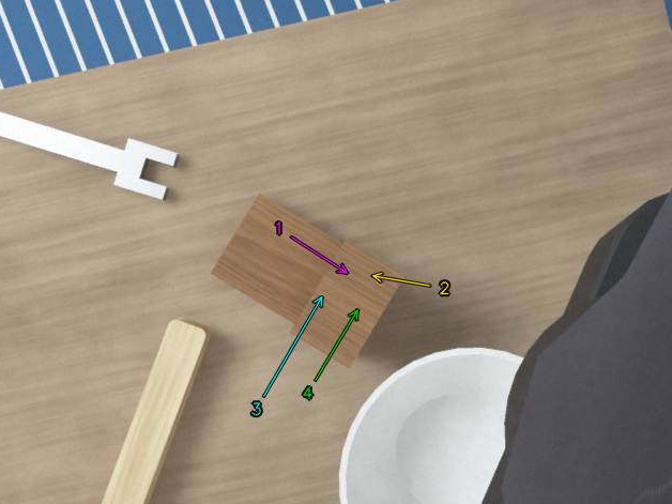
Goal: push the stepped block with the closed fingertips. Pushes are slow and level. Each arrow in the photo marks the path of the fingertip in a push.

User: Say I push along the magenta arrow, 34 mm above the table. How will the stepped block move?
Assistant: It slides, and turns clockwise by about 10° (seen from above).
